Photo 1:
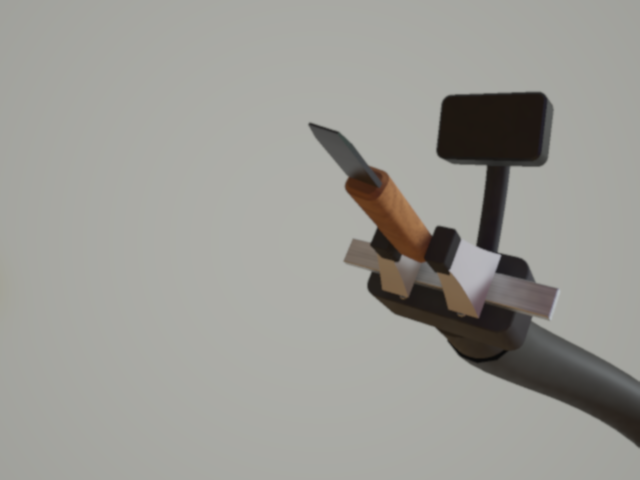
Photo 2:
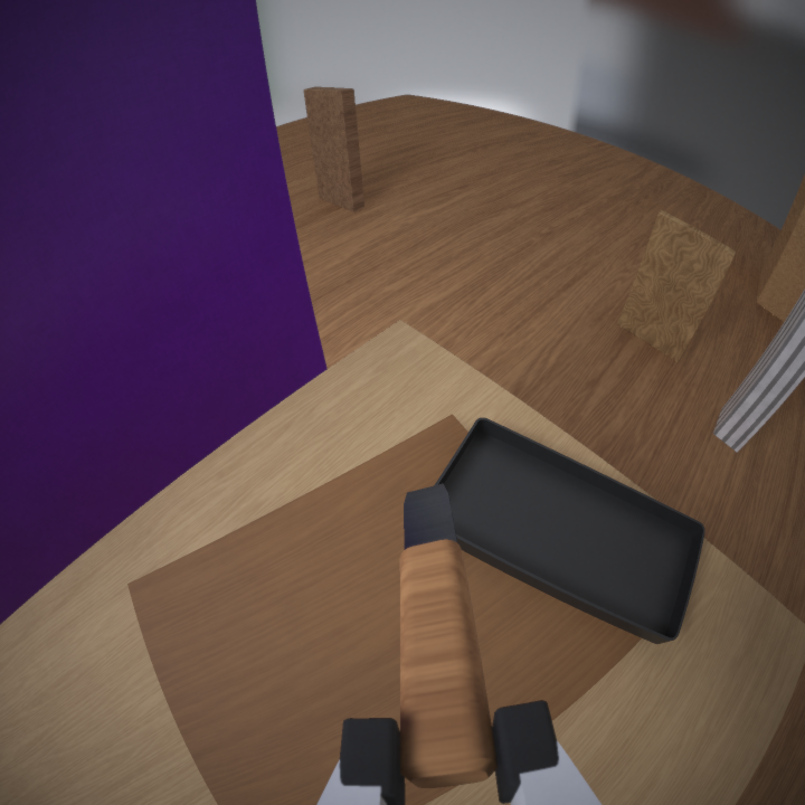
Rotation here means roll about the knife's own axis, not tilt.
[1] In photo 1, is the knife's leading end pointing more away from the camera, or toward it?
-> toward

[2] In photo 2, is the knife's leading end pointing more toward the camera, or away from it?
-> away

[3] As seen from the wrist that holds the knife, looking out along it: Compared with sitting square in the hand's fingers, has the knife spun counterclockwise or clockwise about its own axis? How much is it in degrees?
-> counterclockwise, 10°

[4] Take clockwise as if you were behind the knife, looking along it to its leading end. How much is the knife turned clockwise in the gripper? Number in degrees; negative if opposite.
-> -10

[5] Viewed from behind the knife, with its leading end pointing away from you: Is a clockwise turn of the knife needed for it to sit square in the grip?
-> yes

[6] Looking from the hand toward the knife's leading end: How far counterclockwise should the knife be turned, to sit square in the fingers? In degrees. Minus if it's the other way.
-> -10
